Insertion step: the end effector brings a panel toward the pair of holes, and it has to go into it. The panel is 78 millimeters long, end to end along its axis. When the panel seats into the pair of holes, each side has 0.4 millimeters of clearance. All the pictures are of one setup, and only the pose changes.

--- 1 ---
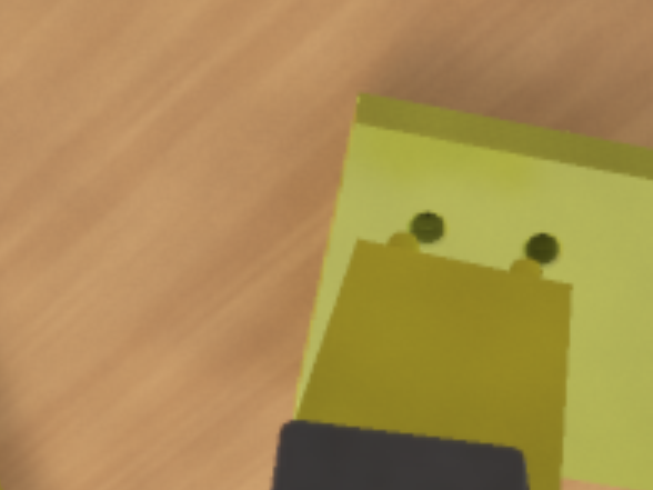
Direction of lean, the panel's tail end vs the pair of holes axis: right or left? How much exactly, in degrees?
left, 7°
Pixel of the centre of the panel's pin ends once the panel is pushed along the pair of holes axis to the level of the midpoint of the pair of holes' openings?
[462, 217]
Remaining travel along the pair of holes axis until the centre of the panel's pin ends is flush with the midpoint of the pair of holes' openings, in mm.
12 mm

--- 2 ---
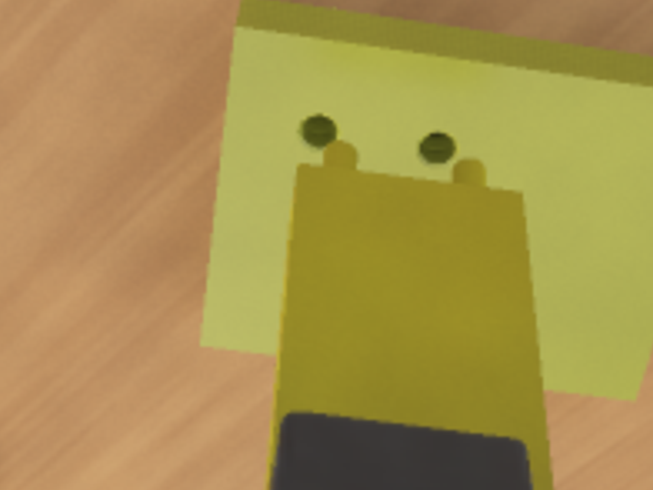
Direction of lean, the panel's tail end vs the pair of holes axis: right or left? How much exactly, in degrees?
left, 1°
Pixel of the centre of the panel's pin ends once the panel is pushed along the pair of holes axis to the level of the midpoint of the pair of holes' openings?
[403, 109]
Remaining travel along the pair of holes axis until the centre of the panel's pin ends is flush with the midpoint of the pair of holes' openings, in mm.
15 mm

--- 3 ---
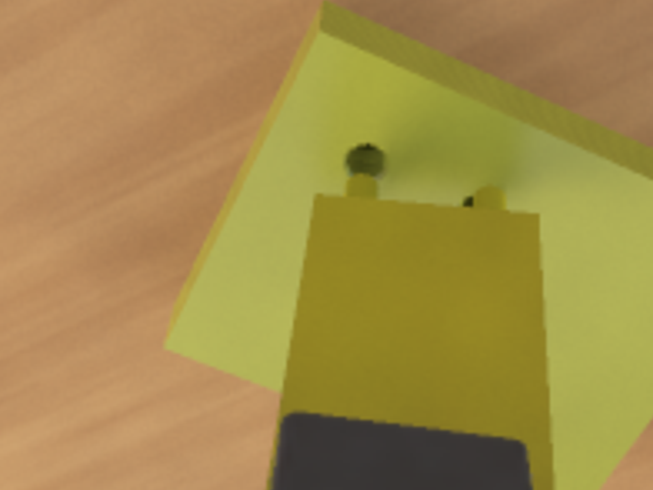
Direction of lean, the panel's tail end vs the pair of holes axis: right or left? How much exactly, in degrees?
left, 3°
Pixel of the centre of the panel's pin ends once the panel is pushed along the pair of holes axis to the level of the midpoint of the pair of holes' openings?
[425, 187]
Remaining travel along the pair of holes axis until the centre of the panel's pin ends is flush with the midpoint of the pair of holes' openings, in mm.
1 mm
